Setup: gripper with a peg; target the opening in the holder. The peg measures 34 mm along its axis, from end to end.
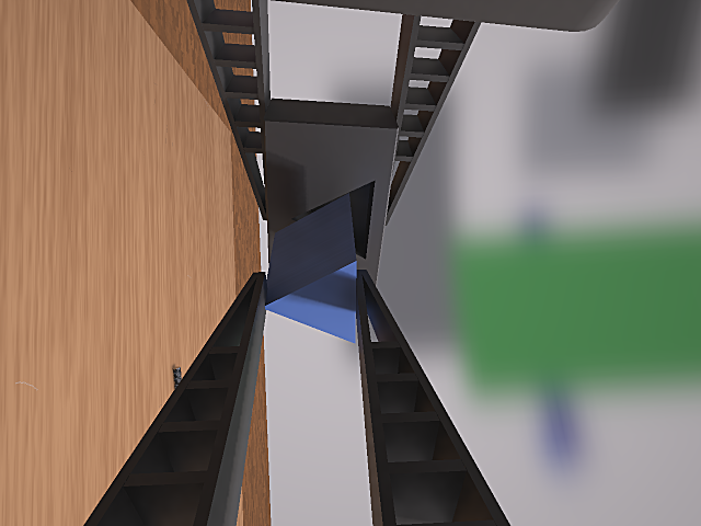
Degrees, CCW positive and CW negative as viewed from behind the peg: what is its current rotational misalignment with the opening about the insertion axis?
4°
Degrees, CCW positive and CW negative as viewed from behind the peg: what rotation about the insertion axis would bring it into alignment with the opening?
-4°
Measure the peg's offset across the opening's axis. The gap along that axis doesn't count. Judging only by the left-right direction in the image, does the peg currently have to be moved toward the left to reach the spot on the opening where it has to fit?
No
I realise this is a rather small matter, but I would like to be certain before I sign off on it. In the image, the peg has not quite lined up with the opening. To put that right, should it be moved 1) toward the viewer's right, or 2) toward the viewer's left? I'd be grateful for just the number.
1
